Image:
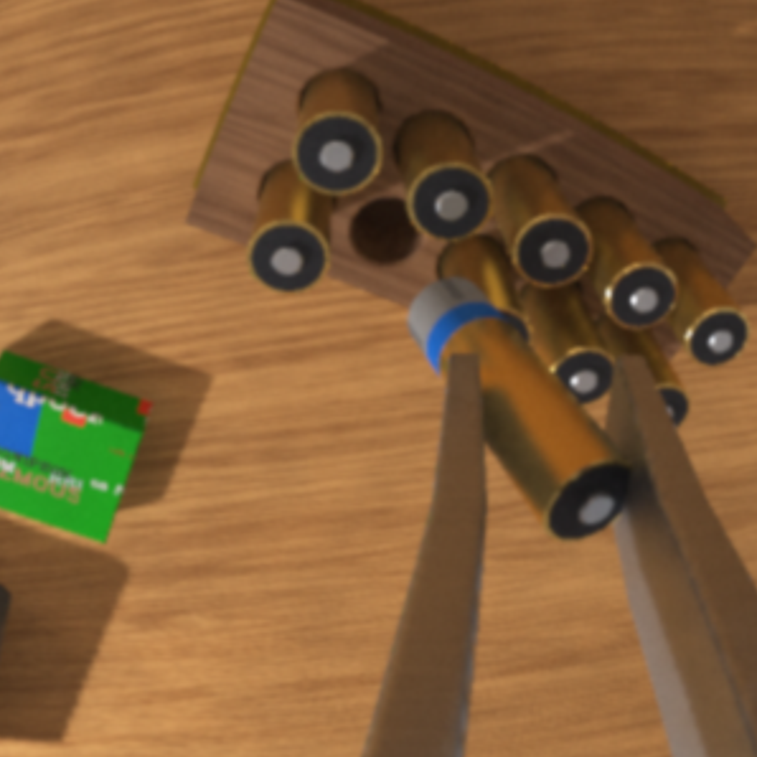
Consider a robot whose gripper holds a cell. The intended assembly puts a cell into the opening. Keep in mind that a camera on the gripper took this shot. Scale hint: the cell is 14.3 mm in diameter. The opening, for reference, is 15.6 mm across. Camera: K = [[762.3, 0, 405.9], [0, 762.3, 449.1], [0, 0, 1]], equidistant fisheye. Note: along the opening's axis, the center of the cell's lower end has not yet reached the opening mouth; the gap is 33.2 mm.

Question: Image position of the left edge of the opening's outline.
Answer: x=351, y=238
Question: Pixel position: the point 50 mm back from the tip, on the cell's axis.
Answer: x=593, y=503
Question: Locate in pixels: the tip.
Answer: x=445, y=312
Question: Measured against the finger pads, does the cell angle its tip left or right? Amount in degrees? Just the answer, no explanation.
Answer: left, 22 deg
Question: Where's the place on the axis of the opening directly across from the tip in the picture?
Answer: x=397, y=310
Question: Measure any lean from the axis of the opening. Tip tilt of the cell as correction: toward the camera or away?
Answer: As correction, the tip should be tilted 3° away from the camera.
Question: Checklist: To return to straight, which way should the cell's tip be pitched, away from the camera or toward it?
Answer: The tip should be pitched 3° away from the camera.
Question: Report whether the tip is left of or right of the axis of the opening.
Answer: right
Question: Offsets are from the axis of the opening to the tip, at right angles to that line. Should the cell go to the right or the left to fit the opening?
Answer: It should go to the left.
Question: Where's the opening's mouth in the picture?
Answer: x=388, y=231
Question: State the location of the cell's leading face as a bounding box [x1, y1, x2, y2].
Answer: [406, 276, 482, 347]
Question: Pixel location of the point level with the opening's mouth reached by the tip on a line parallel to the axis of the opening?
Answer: x=428, y=234
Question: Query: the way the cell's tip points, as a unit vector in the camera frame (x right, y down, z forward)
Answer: [-0.34, -0.61, 0.71]
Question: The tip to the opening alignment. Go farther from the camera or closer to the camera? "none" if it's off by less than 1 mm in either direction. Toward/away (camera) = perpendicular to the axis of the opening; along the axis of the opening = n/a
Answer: closer
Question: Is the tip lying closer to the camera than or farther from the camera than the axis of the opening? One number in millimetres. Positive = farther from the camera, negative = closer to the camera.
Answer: 2
